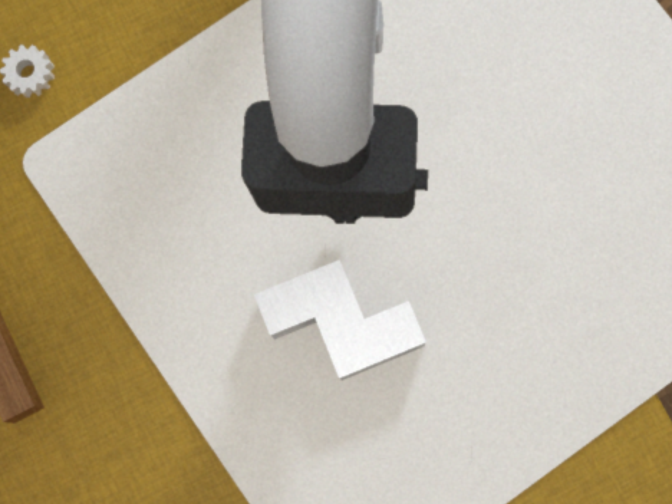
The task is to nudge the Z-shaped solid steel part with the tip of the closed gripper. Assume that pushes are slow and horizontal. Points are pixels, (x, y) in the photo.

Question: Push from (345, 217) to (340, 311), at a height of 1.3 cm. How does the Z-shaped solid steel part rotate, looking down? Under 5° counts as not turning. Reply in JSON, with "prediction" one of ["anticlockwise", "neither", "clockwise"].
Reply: {"prediction": "neither"}
